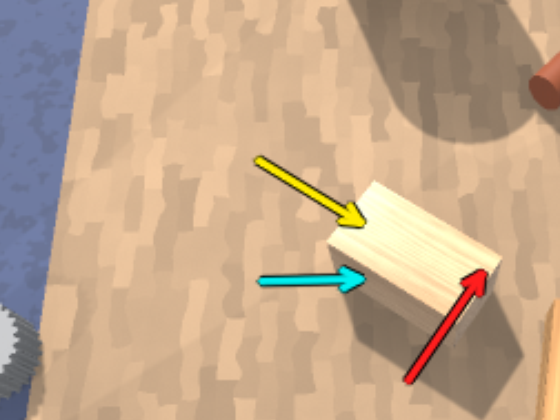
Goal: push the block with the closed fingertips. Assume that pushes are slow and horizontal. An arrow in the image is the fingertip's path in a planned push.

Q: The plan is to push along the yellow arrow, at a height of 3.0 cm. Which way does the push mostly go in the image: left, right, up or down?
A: right

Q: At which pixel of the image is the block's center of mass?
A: (414, 266)

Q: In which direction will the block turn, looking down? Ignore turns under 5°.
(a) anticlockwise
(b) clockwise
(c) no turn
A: c
